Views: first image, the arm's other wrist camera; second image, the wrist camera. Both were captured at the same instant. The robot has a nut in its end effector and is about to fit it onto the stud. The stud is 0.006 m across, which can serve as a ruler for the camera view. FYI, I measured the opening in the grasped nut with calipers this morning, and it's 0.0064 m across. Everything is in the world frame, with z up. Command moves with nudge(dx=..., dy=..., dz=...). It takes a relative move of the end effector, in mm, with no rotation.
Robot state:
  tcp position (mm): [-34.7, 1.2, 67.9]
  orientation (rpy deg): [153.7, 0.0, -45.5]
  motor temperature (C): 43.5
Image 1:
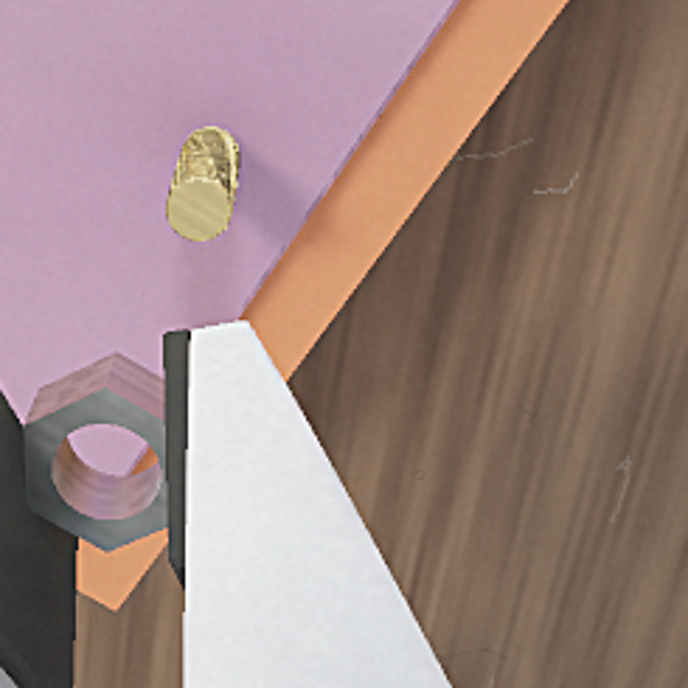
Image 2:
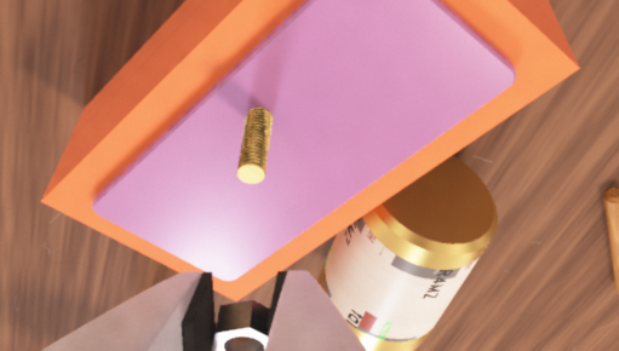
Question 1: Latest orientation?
[153.7, 0.0, -45.5]
